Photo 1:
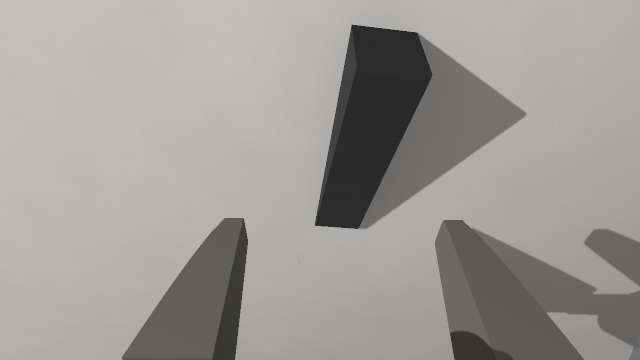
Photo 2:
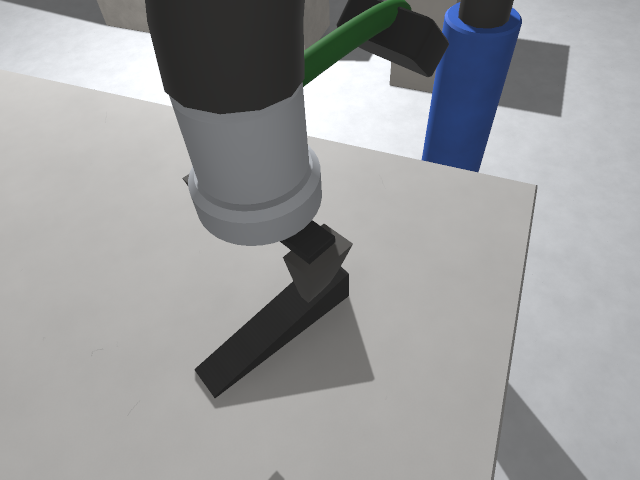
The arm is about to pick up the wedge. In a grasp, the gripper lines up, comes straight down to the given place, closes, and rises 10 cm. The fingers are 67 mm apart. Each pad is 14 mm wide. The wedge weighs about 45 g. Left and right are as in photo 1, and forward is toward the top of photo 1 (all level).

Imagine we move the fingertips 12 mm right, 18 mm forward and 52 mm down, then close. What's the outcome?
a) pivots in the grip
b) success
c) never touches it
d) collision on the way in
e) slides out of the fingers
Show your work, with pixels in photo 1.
Open fingertips: [287, 98] and [452, 101]
Their height above the table: 10 mm
Way in: clear.
The fingers overlap it by 16 mm from their tips.
Width at the pads: 26 mm
Once gripped, the pads press on it head-on.
Weight: about 45 g
Center of mass: [363, 134], 18 mm horizontally from the middle of where it's gripped
The pads can hold that.
Answer: b

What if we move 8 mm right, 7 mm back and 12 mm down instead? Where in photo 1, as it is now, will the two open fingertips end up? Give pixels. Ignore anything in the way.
[272, 215] and [448, 216]
